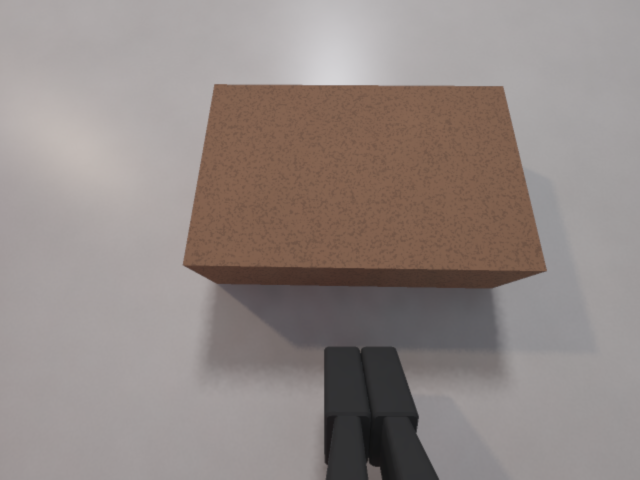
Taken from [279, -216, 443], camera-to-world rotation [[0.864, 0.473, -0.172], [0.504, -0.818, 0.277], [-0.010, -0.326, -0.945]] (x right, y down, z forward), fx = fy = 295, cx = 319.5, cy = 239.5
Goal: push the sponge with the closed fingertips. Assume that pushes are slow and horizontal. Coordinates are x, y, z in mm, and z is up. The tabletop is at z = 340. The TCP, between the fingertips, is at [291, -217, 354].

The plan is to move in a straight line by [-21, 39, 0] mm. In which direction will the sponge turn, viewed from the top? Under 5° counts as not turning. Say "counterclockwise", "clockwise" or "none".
none

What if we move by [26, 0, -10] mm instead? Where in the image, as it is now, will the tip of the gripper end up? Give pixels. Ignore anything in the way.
[433, 415]

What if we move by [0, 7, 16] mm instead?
[380, 347]
